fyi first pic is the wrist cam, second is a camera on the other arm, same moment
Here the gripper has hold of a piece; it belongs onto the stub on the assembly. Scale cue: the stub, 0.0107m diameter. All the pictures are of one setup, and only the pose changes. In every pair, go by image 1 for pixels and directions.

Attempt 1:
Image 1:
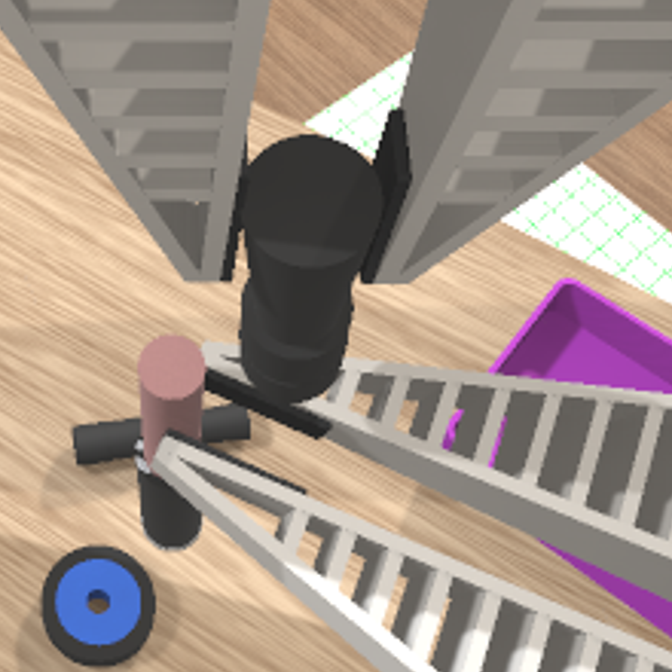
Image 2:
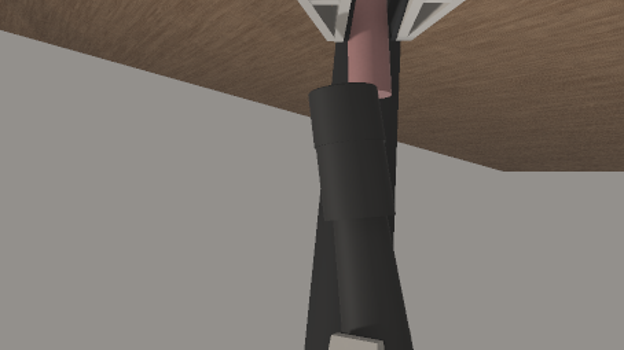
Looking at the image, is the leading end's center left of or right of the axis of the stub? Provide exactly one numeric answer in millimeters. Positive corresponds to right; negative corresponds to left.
+18.0

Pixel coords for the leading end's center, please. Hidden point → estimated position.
(290, 353)

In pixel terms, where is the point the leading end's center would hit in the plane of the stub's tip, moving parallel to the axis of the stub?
(289, 359)

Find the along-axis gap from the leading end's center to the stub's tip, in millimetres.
2.8

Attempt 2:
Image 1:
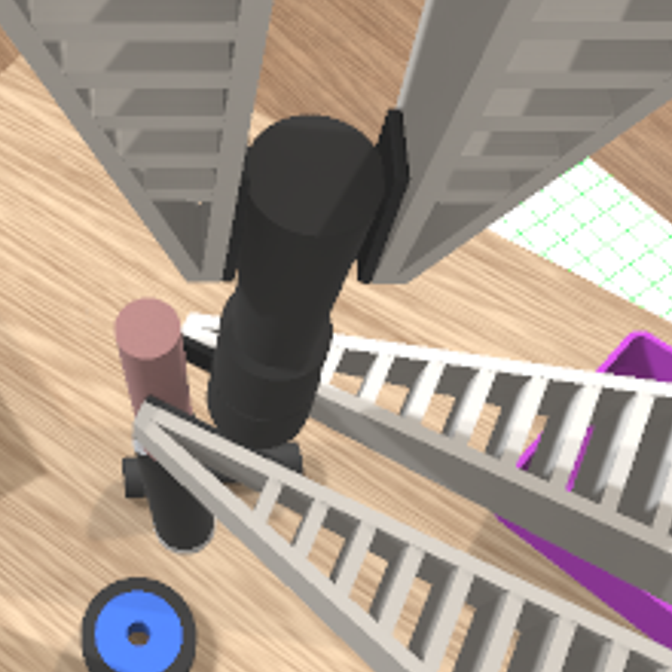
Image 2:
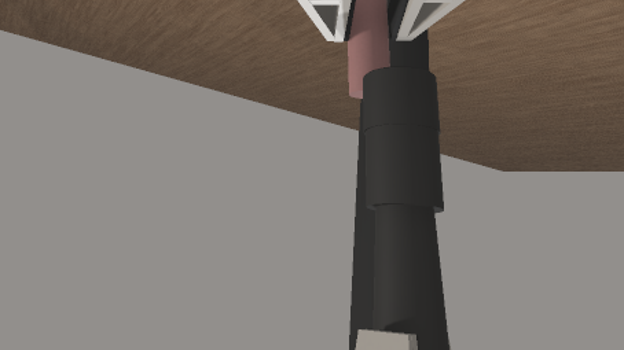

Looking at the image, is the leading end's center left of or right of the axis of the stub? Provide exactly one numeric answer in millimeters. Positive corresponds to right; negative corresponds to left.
+16.0

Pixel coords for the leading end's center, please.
(258, 399)

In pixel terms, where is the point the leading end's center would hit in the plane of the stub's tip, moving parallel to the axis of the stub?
(258, 401)

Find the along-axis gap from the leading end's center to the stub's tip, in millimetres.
0.8
